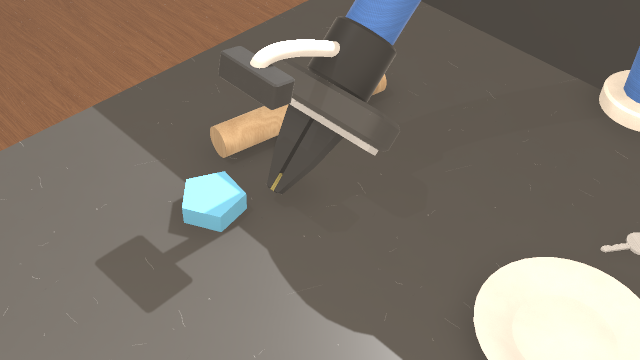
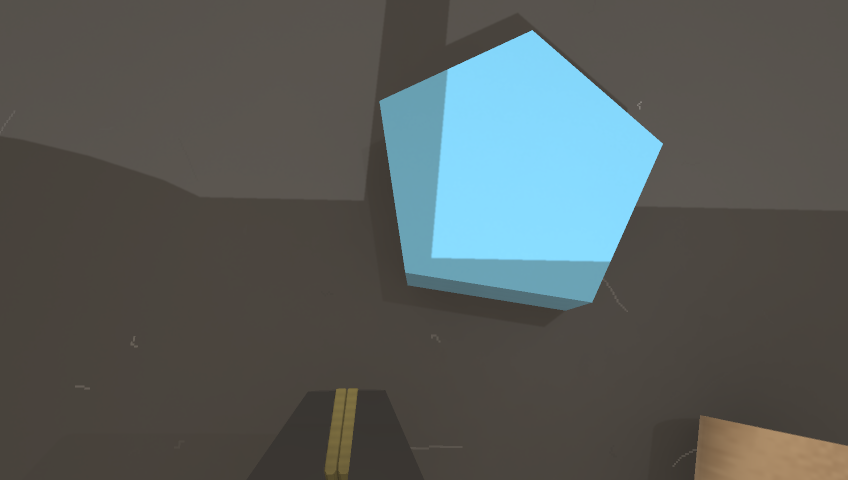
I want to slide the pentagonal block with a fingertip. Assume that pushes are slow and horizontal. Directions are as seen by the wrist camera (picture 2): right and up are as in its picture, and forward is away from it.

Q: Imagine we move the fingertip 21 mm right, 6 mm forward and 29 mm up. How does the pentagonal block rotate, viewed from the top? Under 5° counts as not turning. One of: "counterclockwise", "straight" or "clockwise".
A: straight

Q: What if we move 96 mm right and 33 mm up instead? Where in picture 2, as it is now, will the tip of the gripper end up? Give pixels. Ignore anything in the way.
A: (844, 227)
